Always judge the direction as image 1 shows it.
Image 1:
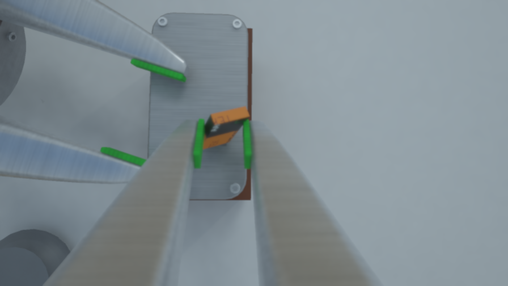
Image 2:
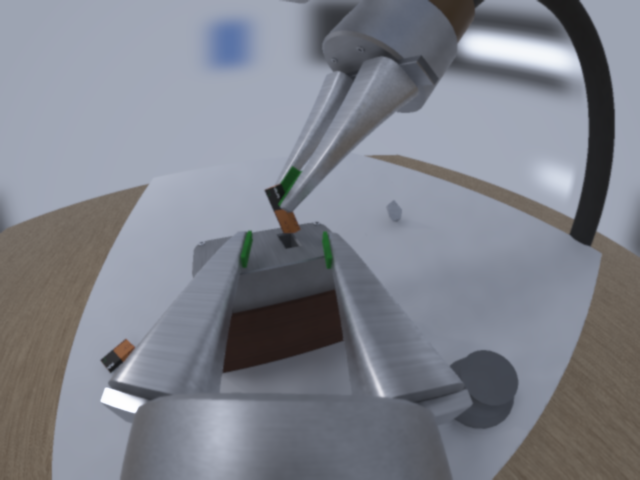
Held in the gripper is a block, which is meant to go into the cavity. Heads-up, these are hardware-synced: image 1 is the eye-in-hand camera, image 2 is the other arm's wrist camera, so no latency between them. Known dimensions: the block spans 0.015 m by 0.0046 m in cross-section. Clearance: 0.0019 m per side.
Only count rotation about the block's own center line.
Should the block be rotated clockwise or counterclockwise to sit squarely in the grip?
Clockwise

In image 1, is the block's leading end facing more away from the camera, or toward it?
Away
